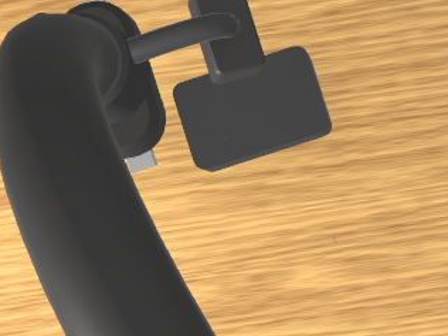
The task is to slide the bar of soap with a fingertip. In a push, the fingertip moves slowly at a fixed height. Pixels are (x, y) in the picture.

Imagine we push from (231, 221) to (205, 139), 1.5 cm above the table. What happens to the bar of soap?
It slides, and turns clockwise by about 25° (seen from above).
